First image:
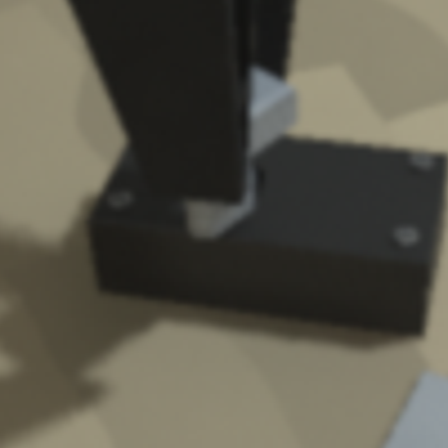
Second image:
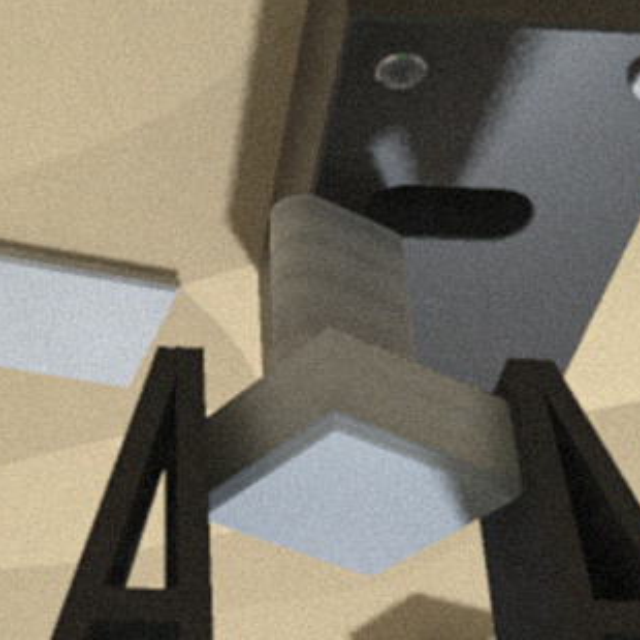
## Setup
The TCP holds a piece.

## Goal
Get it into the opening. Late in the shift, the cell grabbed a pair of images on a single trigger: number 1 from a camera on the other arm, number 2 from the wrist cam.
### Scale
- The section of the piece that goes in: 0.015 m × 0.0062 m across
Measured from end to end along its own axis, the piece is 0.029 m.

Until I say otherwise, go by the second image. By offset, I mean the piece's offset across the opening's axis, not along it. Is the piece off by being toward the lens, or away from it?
Toward the lens, 3 mm.
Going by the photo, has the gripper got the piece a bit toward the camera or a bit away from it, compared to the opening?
A bit toward the camera, 3 mm.
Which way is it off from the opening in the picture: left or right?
Left
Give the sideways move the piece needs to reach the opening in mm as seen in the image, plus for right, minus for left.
+11 mm
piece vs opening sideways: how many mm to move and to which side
11 mm, right
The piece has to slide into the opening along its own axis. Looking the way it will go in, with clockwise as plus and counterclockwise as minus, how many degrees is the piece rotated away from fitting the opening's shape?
+29.6°
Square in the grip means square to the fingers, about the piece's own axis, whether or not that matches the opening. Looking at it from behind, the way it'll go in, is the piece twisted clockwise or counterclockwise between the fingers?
clockwise
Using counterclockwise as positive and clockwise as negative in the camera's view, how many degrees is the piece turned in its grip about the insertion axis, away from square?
-29.6°
